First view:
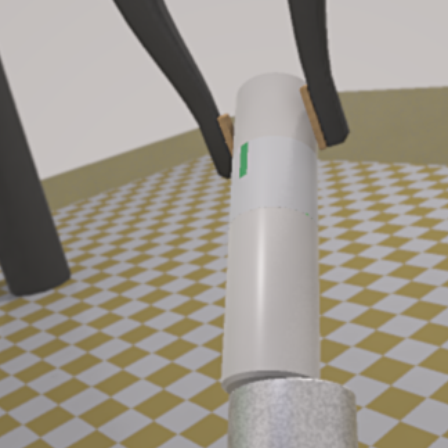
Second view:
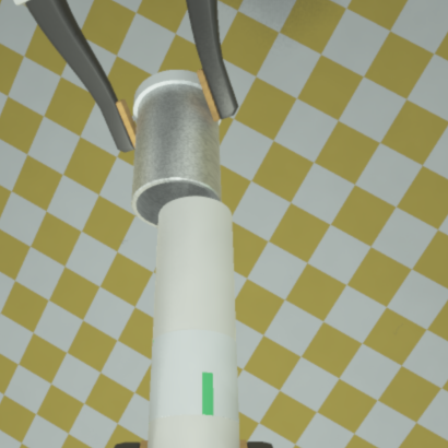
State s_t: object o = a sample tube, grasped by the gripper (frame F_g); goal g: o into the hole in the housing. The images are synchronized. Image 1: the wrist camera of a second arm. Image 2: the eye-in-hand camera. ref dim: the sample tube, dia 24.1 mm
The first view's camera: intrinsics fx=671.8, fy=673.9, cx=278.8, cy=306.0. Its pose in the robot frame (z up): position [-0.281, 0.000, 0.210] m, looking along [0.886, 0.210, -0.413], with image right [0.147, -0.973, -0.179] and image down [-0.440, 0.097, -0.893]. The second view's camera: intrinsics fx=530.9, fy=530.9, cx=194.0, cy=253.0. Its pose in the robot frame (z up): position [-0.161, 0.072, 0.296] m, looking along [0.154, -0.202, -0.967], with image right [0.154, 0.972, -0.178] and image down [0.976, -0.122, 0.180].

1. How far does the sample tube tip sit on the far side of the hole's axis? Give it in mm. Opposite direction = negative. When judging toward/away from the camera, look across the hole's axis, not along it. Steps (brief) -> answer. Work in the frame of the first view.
The first view: tip at (270, 390), hole at (292, 398)
The second view: tip at (195, 215), hole at (176, 206)
Let g be the gap along the axis, d the offset away from the first view's camera, and s the offset to the right in the first view
s ≈ -5.1 mm
In the first view it looks 1.8 mm out along the axis: 0.96 g - 0.29 d = 1.8
In the second view it looks 2.7 mm out along the axis: 0.82 g + 0.5 d + 0.28 s = 2.7
Solving: g = 2.9 mm, d = 3.5 mm
Answer: 3.5
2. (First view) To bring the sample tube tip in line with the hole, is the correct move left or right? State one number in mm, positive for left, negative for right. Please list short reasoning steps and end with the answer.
Tip at (270, 390), hole at (292, 398)
Gap along the axis ≈ 2.9 mm
Pushed straight in, it lands at (270, 402)
Its miss has a component of 21.6 px left
Scale that way ≈ 4.2 px/mm
Offset = 21.6 / 4.2 = 5.1 mm
Answer: -5.1
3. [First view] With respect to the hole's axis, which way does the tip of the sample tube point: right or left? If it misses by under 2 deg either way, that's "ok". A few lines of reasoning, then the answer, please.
Tip at (270, 390)
50 mm back along its center line: (274, 214)
If it were straight, that would be at (271, 214)
The difference has a component of 2.5 px right
At about 3.65 px/mm, that's 2.5 / 3.65 = 0.7 mm
Its tail end leans asin(0.7 / 50) = 1° that way, so its tip points left
Answer: ok
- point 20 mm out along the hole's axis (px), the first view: (291, 320)
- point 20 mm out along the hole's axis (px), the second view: (175, 259)
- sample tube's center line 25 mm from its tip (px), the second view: (194, 283)
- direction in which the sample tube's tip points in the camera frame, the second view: [0.01, -0.87, 0.49]
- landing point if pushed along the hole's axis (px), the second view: (195, 208)
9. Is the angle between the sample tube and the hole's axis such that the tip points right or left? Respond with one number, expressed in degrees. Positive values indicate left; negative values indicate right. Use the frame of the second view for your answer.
-1
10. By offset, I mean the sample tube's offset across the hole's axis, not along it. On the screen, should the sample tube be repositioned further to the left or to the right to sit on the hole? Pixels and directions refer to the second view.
It should be repositioned further to the left.
